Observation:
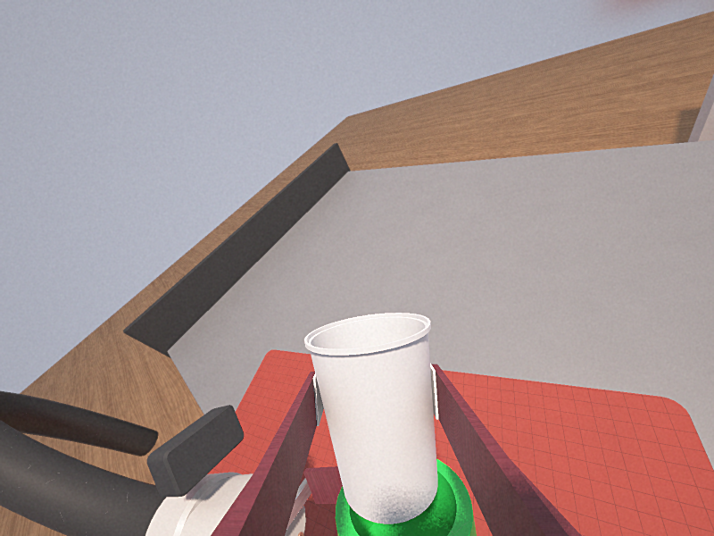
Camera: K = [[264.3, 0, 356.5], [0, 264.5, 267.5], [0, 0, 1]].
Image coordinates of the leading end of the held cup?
[389, 477]

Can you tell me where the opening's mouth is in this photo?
[401, 498]

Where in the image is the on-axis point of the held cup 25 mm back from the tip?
[382, 427]

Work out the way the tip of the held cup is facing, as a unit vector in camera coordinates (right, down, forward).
[0.15, 0.99, 0.02]

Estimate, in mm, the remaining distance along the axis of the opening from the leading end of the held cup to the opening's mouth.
11.3 mm

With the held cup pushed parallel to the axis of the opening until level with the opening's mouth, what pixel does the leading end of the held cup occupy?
[393, 500]
